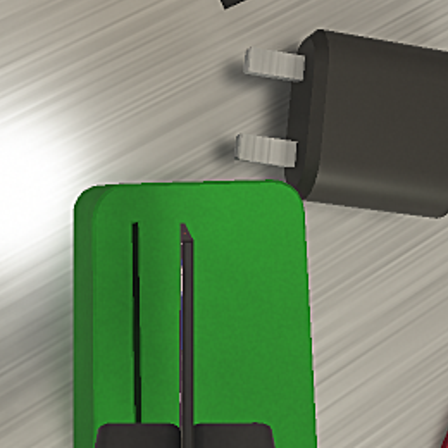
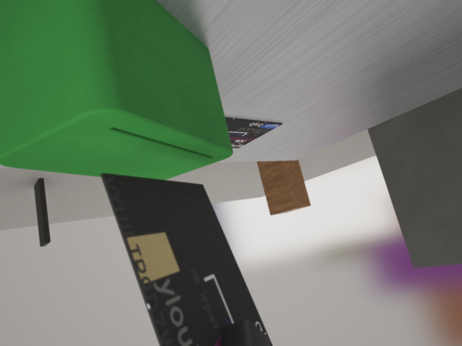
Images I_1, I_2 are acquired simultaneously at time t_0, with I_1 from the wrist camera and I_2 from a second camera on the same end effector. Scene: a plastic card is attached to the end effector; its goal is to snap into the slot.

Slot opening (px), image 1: [137, 371]
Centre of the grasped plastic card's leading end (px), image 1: [181, 378]
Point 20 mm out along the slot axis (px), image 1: [156, 396]
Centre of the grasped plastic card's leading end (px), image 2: [163, 180]
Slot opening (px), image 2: [173, 147]
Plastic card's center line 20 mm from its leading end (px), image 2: [185, 236]
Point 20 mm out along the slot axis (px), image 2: [185, 206]
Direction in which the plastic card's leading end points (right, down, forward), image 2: [-0.41, -0.88, 0.25]
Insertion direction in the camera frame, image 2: [-0.22, -0.95, 0.20]
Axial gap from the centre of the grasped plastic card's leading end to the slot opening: 9 mm
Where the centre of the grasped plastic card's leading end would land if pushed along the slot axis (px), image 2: [158, 153]
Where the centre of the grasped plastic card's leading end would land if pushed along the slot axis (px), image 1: [171, 367]

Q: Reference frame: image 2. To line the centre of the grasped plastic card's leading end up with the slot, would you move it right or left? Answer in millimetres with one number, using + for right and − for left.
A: 5

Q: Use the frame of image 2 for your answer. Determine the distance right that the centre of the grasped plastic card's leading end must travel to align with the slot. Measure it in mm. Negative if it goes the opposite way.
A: 5

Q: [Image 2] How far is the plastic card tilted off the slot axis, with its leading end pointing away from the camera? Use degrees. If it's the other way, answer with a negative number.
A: 5

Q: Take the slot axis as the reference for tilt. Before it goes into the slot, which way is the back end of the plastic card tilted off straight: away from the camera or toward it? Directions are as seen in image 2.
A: The back end is tilted 5° toward the camera.

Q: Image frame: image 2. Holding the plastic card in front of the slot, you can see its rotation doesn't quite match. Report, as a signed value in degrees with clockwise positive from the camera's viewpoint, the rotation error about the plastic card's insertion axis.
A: +2 degrees

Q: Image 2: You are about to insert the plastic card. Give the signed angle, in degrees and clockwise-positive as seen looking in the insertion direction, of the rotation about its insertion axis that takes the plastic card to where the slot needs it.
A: -2°

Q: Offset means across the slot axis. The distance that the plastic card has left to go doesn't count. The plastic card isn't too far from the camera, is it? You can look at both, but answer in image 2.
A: Yes, it is.

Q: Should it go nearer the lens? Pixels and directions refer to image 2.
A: Yes
